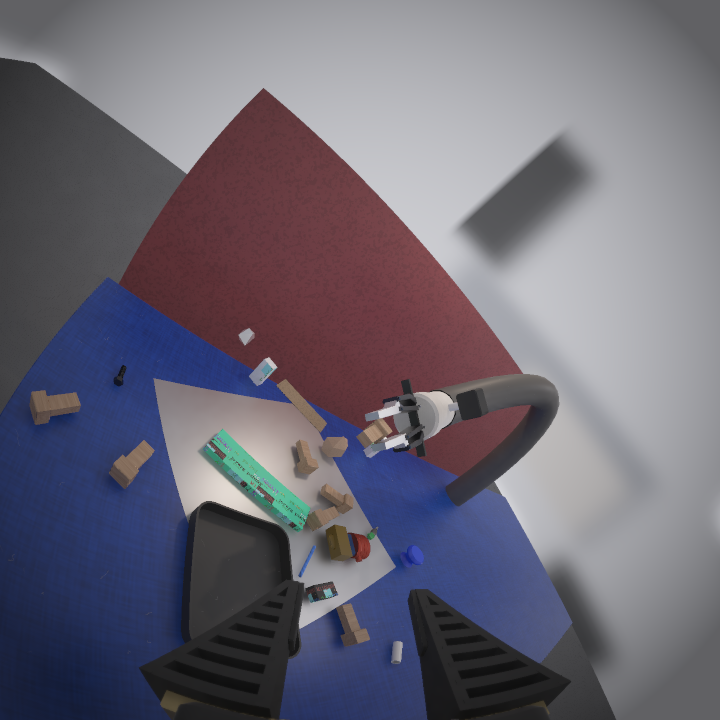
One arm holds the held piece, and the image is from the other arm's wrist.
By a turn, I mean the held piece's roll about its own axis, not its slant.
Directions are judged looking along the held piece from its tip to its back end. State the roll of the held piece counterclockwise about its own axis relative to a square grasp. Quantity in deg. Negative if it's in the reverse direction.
26
